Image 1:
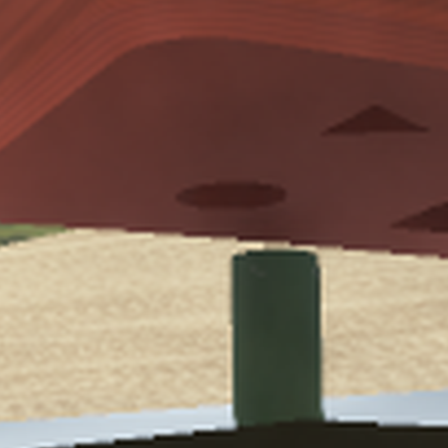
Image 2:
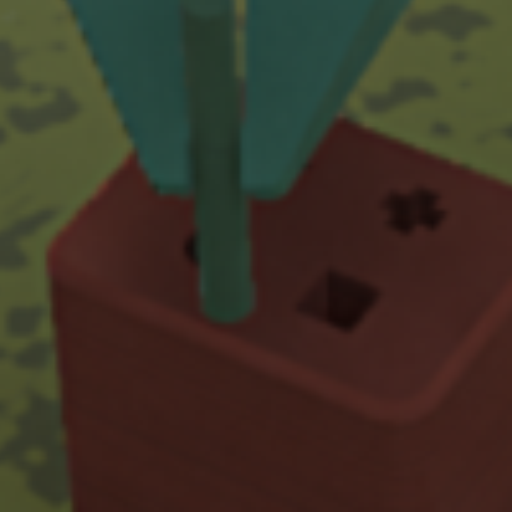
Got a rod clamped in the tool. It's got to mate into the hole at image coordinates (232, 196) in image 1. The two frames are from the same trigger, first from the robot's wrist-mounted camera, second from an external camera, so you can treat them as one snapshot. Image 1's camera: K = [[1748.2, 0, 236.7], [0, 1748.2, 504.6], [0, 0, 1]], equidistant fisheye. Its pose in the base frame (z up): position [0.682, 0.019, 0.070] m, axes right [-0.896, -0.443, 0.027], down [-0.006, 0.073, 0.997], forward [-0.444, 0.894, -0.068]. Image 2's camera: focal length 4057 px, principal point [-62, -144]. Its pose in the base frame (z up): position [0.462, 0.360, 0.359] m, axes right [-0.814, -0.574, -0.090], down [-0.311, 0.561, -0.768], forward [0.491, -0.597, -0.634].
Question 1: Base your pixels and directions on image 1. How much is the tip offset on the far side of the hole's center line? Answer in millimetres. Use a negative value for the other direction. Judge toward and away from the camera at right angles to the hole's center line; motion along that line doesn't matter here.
10
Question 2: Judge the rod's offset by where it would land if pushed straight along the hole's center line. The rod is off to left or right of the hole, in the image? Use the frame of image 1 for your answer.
Right
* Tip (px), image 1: [274, 258]
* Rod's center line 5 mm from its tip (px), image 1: [276, 338]
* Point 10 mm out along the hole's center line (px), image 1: [237, 372]
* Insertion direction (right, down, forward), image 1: [-0.03, -1.00, 0.07]
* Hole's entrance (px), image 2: [213, 247]
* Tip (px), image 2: [227, 303]
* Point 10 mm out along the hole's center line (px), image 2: [209, 181]
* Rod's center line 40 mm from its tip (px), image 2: [208, 23]
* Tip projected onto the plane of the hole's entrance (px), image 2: [228, 314]
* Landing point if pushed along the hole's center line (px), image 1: [273, 233]
